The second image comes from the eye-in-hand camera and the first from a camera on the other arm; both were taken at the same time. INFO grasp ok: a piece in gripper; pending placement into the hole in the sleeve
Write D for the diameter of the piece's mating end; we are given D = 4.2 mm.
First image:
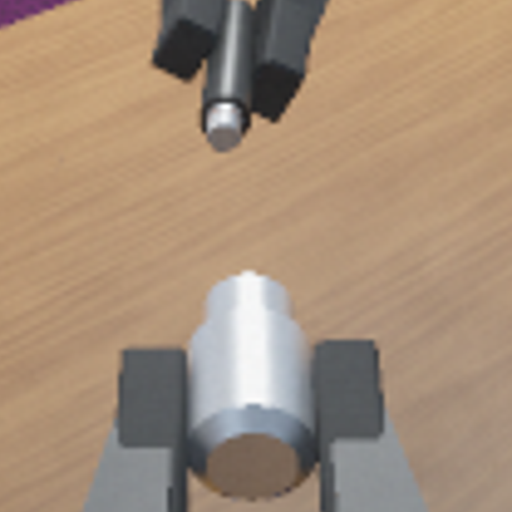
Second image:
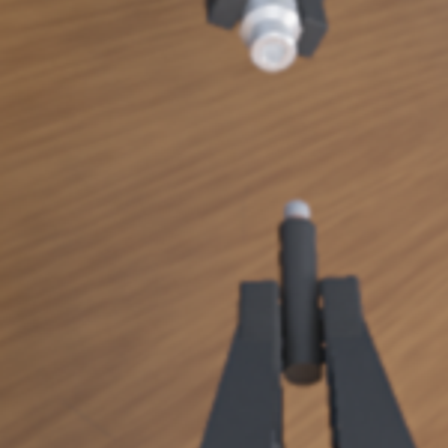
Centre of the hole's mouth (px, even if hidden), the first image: (248, 307)
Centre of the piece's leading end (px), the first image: (223, 138)
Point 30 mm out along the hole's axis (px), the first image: (244, 147)
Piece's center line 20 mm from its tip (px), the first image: (230, 65)
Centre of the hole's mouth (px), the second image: (273, 53)
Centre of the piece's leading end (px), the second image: (295, 208)
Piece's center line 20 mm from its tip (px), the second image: (299, 298)
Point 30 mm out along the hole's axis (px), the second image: (287, 151)
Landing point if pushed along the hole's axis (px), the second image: (275, 74)
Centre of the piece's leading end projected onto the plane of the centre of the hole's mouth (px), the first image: (224, 342)

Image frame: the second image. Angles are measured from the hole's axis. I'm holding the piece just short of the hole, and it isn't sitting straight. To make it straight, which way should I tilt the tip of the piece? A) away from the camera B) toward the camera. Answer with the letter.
A

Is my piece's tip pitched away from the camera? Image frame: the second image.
No.

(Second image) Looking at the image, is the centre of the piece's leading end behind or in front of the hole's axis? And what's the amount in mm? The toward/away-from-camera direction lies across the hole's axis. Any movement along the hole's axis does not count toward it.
Behind, 5.1 mm

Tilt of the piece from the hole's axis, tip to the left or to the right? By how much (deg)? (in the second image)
Right, 4 degrees

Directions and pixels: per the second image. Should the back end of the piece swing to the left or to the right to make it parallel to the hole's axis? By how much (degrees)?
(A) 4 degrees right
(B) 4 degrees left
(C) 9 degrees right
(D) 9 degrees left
A
